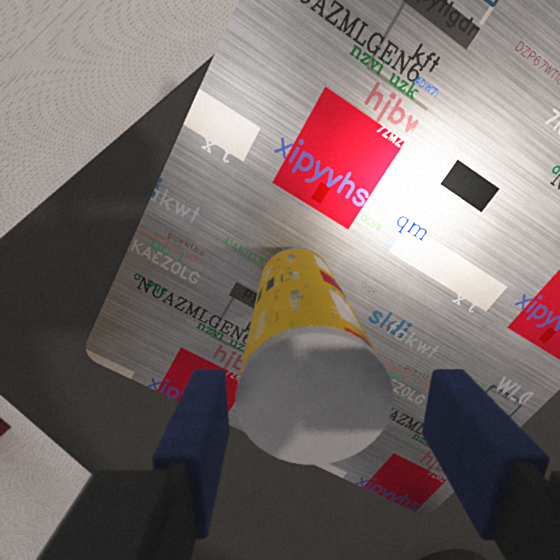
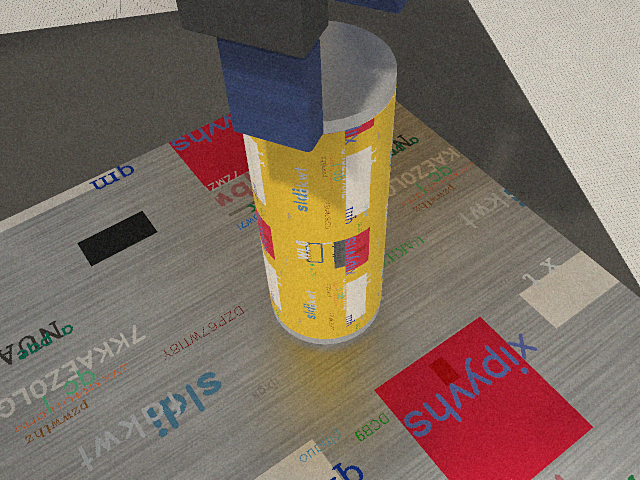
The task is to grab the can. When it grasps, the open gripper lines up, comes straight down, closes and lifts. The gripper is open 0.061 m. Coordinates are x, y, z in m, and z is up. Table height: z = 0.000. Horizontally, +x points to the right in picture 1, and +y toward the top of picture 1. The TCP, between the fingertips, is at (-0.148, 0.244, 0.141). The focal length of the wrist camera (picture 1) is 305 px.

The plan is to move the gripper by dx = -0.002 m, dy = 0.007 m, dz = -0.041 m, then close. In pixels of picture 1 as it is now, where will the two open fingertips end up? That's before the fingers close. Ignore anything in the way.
(237, 324) and (379, 324)

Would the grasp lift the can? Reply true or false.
true

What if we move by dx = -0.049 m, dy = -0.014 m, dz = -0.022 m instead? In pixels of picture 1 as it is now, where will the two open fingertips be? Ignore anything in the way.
(114, 394) and (269, 394)

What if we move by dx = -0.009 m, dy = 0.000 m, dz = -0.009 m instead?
(207, 383) and (387, 383)

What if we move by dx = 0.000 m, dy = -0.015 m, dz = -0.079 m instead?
(252, 330) and (359, 330)

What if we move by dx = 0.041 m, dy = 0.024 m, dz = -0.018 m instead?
(352, 308) and (531, 308)
